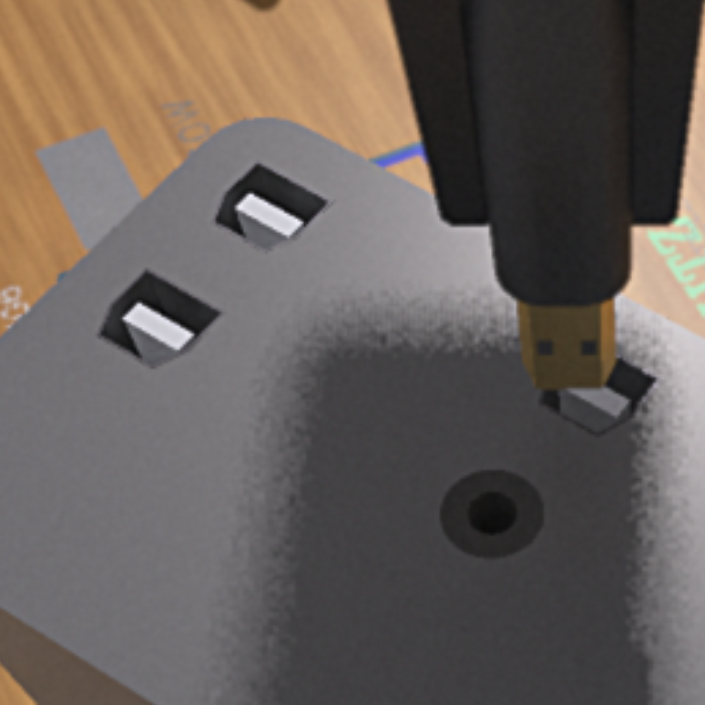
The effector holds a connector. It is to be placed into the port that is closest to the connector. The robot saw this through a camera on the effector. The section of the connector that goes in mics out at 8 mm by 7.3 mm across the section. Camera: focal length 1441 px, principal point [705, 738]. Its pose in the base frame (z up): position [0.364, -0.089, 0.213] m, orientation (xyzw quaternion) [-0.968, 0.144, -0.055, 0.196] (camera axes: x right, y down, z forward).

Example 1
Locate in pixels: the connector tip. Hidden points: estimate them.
[569, 355]

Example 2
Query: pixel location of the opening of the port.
[594, 387]

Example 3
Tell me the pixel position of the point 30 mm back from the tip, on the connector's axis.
[552, 67]

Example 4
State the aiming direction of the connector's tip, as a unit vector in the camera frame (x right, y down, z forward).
[-0.05, 0.40, 0.92]

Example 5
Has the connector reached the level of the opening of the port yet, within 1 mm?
No

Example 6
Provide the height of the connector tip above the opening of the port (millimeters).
8.4 mm

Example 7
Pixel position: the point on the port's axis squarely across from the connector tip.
[592, 327]

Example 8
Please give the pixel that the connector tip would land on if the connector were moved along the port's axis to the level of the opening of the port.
[572, 414]

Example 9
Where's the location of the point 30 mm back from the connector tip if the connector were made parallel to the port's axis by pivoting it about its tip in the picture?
[552, 67]

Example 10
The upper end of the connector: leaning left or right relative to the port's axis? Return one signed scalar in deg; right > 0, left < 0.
0

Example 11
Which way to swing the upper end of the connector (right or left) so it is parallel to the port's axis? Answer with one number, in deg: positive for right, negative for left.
0

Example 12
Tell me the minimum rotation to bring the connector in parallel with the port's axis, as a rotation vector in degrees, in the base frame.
[0, 0, 0]

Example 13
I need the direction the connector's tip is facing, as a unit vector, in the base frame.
[0.00, 0.00, -1.00]

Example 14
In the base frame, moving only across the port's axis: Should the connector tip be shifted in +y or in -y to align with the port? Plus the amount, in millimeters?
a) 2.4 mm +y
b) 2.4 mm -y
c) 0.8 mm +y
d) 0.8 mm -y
a

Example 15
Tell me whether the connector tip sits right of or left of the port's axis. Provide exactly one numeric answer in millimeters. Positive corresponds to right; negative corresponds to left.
-2.1

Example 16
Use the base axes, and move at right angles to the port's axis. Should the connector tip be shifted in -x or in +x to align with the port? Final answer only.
+x

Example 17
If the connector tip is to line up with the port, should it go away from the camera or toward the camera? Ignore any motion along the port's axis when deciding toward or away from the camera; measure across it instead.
Away

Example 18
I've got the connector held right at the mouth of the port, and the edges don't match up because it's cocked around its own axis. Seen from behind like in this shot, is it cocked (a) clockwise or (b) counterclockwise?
b

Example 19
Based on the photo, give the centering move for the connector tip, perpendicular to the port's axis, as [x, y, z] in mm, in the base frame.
[2.7, 2.4, 0.0]
